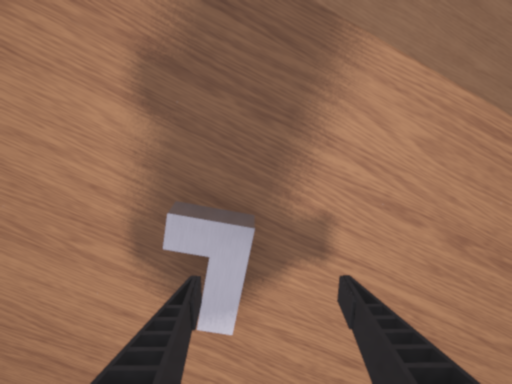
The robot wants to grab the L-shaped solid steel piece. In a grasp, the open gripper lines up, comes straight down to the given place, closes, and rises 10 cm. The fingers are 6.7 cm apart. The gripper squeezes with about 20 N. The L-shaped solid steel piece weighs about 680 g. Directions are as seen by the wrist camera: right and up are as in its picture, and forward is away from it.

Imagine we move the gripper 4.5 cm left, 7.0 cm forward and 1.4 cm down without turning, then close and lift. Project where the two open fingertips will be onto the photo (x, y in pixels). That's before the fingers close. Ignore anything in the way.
(153, 279) and (249, 278)

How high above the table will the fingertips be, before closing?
3.1 cm

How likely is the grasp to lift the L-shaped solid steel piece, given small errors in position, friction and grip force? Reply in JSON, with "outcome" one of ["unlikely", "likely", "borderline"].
{"outcome": "unlikely"}
